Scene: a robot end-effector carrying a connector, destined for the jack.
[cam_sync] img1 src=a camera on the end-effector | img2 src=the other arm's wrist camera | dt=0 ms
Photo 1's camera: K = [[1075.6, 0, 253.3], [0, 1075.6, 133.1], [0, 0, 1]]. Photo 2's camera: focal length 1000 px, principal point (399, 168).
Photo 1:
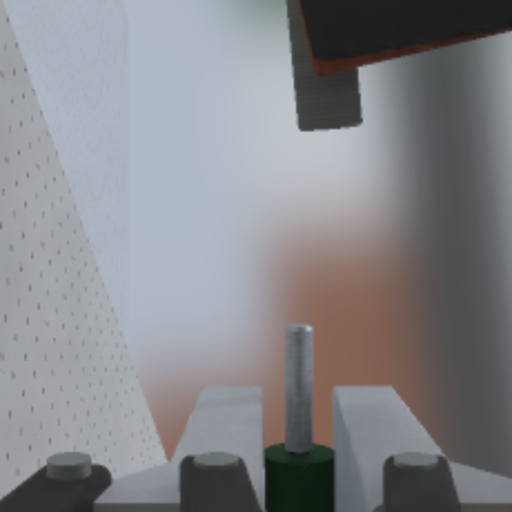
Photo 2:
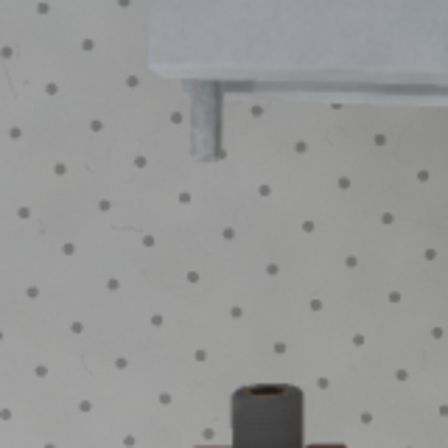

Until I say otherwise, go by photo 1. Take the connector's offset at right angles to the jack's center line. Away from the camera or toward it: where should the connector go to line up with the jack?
Toward it
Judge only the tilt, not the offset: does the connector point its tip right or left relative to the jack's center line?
right
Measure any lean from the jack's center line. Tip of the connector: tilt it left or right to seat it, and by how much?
Left by 5°
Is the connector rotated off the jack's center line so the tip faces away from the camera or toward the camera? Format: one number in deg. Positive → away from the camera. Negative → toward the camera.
2
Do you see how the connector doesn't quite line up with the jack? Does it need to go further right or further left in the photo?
It needs to go further right.
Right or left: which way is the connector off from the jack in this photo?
It's off to the left.
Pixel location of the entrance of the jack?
(330, 128)
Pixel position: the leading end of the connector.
(298, 325)
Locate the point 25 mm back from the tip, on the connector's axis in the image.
(298, 502)
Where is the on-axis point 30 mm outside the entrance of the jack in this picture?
(350, 351)
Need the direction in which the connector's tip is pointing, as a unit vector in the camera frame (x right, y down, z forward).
[0.00, -1.00, 0.00]
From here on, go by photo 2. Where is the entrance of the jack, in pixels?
(267, 391)
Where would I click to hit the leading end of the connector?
(205, 161)
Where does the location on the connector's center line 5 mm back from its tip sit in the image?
(206, 122)
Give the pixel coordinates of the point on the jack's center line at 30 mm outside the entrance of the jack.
(262, 141)
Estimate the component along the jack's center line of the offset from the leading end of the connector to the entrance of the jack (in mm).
27.6 mm
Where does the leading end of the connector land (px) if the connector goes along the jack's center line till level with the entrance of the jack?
(210, 379)
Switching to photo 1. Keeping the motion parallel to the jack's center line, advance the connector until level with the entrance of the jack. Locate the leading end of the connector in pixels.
(280, 130)
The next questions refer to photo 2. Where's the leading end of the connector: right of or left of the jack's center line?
left
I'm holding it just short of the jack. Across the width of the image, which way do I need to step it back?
To the right.
